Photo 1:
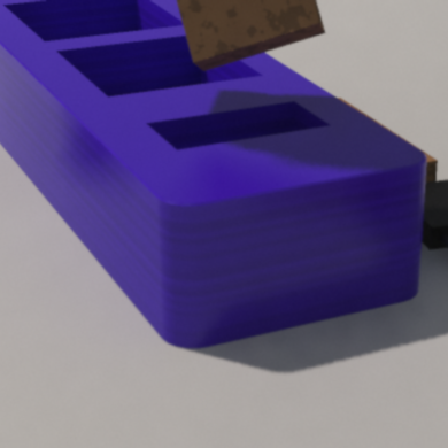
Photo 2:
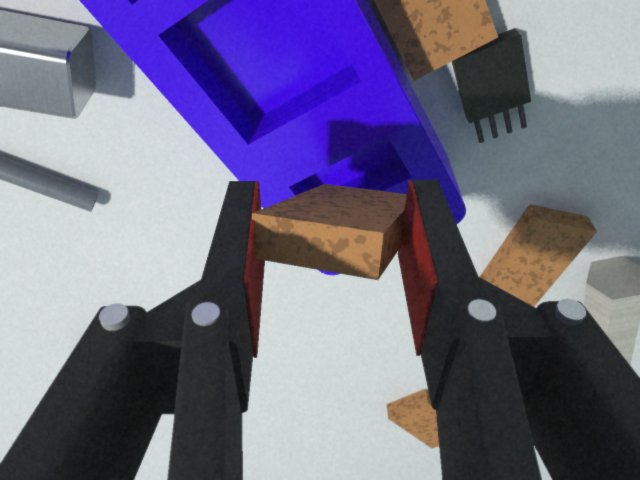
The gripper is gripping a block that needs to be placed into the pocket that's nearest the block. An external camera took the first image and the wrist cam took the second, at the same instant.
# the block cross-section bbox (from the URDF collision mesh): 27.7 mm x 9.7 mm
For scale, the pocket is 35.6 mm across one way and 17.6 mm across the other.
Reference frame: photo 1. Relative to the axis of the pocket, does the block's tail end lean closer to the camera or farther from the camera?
Farther
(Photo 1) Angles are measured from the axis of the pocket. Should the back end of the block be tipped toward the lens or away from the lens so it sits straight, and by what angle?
Toward the lens, 32°
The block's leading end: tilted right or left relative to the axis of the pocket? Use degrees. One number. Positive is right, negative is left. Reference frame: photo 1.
15
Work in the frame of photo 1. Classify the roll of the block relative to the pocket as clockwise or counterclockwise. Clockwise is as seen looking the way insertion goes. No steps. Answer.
Clockwise
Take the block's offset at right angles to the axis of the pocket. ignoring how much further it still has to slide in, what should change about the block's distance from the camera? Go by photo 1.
make it closer
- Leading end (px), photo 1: (260,47)
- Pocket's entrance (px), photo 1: (238,124)
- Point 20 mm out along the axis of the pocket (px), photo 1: (237,33)
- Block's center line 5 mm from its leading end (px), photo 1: (254,25)
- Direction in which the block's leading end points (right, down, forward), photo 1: [0.27, 0.96, -0.07]
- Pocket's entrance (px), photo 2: (349,182)
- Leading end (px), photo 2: (368,205)
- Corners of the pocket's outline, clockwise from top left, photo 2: (288,187), (387,136), (411,177), (316,222)
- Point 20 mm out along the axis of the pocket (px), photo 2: (354,223)
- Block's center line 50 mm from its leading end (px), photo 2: (316,243)
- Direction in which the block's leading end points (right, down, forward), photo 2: [0.30, -0.22, 0.93]
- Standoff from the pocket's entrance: 16 mm
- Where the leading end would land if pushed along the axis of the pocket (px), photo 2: (363,173)
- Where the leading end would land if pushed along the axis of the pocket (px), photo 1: (260,120)
